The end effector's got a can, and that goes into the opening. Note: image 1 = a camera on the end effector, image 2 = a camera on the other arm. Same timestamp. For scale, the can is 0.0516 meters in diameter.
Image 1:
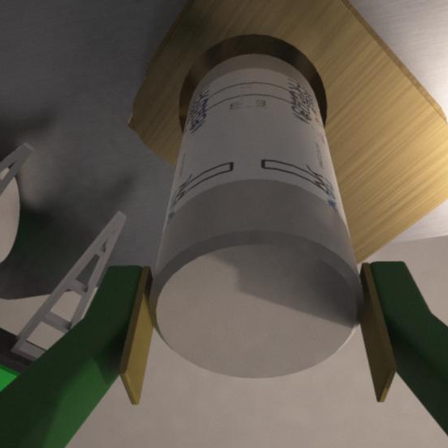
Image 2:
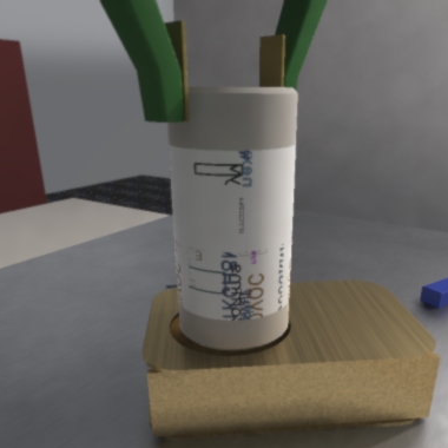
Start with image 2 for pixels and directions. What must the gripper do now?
It's lined up and straight, so push it straight in.
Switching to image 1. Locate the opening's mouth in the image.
(252, 117)
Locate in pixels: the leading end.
(253, 123)
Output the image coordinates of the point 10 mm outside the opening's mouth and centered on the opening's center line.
(252, 129)
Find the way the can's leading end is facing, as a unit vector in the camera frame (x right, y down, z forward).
[0.00, -0.74, 0.68]
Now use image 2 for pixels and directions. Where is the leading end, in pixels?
(234, 324)
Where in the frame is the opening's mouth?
(230, 323)
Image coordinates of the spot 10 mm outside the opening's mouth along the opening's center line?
(230, 304)
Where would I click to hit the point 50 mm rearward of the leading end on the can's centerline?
(233, 223)
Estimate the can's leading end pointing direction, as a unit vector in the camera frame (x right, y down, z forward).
[-0.01, 0.92, 0.39]
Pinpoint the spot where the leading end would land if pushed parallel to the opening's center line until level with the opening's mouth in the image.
(234, 324)
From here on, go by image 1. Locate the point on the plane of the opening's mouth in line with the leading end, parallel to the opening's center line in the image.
(253, 123)
